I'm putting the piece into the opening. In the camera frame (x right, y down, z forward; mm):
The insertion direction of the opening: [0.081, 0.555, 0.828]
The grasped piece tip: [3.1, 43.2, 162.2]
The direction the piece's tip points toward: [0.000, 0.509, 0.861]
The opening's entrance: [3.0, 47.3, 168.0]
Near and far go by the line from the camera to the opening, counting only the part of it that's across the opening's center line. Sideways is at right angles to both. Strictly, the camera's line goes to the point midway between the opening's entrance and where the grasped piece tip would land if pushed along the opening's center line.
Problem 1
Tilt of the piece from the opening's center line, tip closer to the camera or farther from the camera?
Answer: Farther
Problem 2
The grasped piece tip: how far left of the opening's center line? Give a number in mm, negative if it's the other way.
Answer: -0.7
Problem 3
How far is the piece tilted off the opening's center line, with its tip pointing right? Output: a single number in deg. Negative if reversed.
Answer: -4
